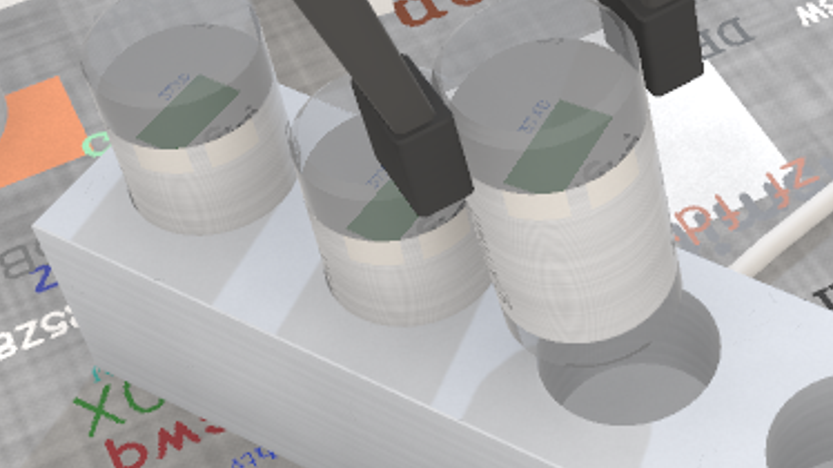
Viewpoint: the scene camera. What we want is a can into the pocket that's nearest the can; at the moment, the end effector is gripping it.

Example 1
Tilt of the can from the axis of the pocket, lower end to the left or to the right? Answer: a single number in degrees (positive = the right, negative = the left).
+3.7

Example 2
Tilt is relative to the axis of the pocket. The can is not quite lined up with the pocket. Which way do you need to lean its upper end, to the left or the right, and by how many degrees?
To the right, 3.7°

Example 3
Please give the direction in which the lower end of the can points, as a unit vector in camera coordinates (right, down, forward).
[0.07, 0.60, 0.80]

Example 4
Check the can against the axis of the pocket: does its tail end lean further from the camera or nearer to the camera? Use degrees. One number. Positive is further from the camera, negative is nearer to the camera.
-2.5

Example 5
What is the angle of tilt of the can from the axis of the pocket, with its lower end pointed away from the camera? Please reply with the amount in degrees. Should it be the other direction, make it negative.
+2.5

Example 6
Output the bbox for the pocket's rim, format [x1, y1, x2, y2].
[536, 277, 720, 425]

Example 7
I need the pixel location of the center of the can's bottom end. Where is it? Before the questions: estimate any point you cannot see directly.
(593, 297)

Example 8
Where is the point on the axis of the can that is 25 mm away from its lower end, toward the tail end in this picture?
(572, 216)

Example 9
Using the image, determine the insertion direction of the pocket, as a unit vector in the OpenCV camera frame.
[0.02, 0.64, 0.77]

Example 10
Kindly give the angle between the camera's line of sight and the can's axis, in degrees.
36.4°

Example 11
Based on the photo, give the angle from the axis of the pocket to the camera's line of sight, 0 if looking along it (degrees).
37.1°

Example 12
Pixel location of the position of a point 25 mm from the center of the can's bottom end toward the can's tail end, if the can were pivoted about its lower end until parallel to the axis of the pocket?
(581, 210)

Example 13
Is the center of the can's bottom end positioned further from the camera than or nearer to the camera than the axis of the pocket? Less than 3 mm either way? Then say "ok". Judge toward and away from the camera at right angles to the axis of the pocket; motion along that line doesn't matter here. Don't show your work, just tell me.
Further

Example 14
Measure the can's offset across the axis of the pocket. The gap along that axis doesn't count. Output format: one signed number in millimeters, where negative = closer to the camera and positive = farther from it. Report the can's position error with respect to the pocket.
7

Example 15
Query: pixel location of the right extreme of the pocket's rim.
(720, 336)

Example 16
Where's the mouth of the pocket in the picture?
(628, 349)

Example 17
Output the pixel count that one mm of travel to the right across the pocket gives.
5.3
